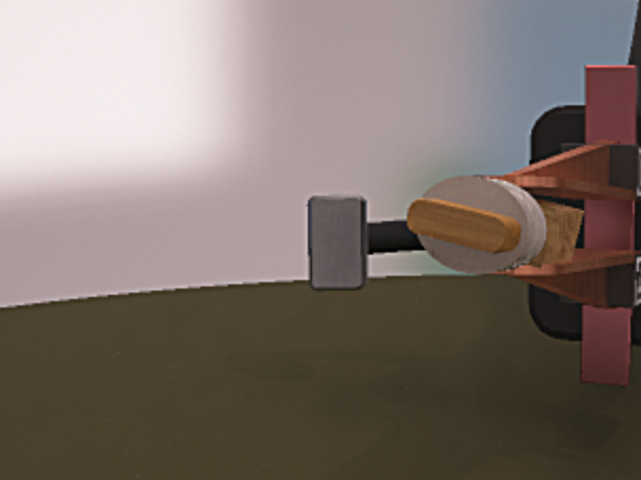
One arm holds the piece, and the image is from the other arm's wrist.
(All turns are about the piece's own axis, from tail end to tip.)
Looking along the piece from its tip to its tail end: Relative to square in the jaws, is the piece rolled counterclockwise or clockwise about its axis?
Clockwise
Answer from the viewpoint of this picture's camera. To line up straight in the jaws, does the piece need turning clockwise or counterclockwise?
Counterclockwise
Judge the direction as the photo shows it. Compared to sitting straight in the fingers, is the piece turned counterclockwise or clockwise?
Clockwise
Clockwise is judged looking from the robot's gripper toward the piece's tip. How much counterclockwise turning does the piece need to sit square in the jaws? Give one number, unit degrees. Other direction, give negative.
-13
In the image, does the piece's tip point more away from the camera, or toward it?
Toward
